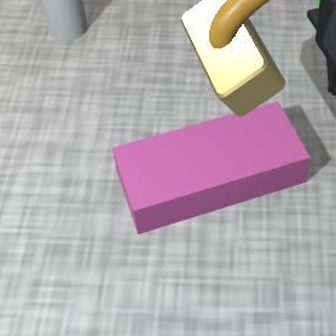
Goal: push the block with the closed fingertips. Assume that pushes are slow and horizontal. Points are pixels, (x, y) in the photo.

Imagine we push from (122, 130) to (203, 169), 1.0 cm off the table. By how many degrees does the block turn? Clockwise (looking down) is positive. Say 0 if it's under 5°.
-31
